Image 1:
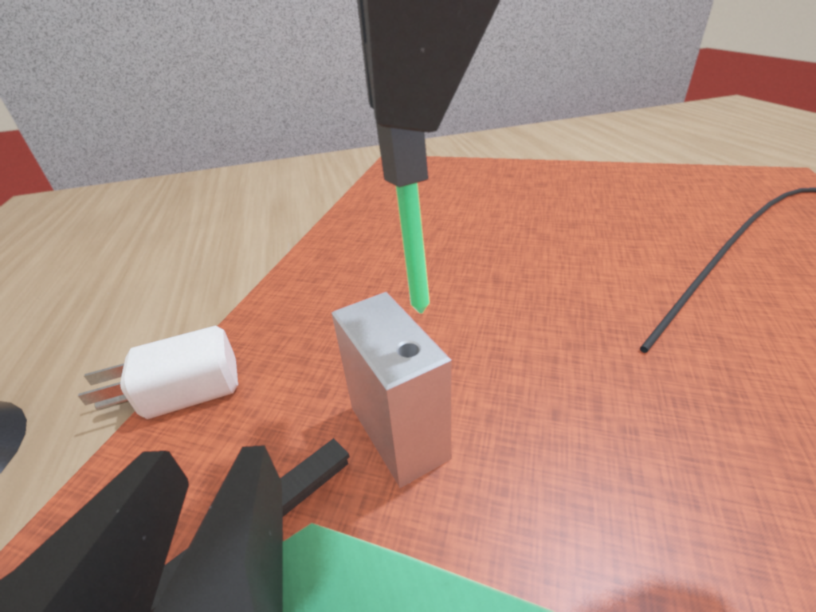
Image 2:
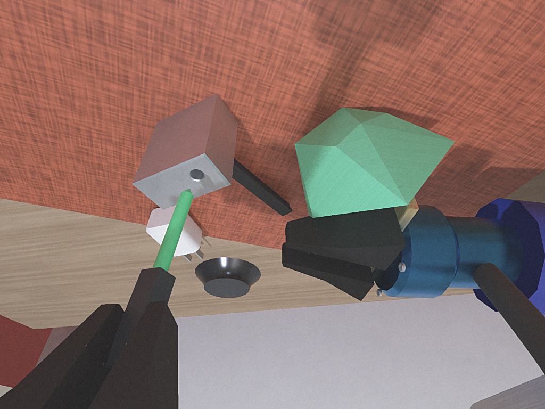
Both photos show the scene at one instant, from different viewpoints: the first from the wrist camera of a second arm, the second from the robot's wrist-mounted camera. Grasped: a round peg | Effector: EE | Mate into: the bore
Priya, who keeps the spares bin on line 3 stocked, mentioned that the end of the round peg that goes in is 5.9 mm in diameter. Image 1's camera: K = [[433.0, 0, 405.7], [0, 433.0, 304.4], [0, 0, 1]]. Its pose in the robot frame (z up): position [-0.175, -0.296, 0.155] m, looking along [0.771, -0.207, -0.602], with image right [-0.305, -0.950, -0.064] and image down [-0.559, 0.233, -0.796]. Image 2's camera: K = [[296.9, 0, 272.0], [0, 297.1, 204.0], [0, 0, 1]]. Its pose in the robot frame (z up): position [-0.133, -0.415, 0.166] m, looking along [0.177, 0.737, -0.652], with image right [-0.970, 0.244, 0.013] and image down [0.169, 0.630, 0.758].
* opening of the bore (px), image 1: (408, 348)
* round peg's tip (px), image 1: (421, 312)
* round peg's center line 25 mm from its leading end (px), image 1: (412, 238)
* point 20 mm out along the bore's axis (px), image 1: (404, 300)
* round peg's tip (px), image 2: (189, 189)
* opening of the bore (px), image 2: (196, 175)
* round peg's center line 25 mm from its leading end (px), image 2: (172, 235)
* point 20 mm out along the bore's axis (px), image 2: (190, 205)
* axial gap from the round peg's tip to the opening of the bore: 14.6 mm
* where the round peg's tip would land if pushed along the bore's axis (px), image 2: (194, 168)
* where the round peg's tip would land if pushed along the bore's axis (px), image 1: (423, 346)
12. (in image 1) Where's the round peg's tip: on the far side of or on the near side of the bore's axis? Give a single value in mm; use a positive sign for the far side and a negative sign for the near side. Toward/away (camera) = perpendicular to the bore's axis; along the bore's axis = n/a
0.6
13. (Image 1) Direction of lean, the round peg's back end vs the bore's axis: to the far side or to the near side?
far side
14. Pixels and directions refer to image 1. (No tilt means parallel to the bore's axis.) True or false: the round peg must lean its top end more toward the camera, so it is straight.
True
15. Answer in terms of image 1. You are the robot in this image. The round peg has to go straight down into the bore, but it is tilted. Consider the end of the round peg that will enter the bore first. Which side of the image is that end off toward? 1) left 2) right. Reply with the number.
2
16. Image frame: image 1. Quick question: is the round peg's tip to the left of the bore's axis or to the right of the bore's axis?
right
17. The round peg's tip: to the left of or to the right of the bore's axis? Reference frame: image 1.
right
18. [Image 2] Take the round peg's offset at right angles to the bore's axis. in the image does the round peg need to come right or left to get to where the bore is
right
